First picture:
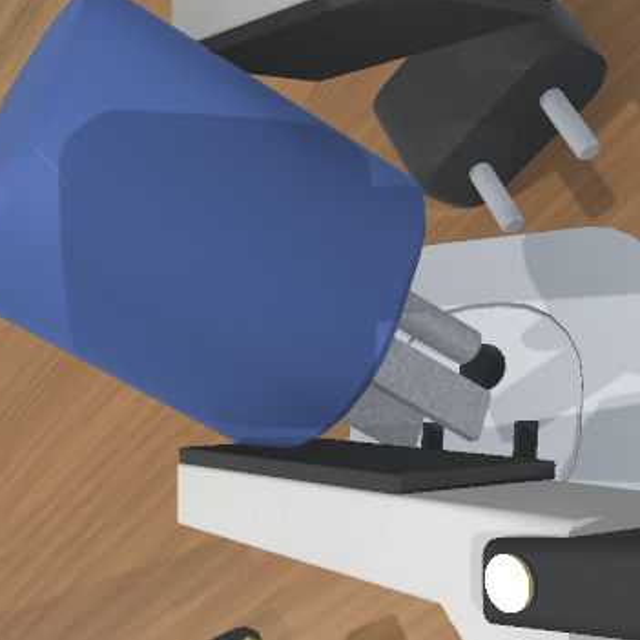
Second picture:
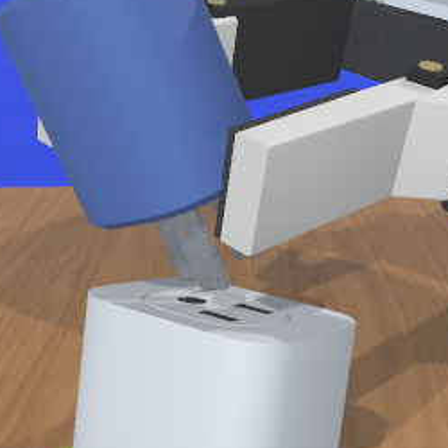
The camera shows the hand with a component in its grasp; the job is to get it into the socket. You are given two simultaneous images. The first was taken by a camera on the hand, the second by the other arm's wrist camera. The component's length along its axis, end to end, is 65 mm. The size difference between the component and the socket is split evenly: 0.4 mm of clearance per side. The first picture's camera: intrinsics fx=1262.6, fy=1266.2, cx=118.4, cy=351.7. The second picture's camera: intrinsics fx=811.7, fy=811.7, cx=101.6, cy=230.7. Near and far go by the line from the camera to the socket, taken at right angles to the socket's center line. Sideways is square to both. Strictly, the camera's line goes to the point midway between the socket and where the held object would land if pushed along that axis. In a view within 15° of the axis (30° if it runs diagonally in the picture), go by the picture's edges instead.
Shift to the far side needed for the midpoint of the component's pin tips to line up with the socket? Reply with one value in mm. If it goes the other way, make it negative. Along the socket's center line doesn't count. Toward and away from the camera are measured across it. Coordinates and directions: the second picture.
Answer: -1.1

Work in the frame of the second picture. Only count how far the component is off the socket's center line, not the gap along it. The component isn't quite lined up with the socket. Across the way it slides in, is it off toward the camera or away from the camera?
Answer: away

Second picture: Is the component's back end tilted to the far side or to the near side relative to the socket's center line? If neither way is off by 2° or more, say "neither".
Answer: near side

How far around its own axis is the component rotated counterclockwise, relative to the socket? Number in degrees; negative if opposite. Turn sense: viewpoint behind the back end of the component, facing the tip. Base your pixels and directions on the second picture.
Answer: 0.0
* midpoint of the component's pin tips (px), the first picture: (459, 390)
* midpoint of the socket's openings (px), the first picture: (479, 412)
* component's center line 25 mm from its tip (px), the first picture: (296, 295)
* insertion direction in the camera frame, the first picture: [0.66, 0.23, 0.72]
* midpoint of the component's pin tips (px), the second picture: (213, 274)
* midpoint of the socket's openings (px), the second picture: (215, 306)
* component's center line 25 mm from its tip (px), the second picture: (164, 164)
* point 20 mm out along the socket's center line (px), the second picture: (226, 208)
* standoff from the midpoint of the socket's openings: 6.2 mm
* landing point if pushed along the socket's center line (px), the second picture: (209, 304)
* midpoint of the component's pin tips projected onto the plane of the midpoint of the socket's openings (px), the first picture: (482, 400)
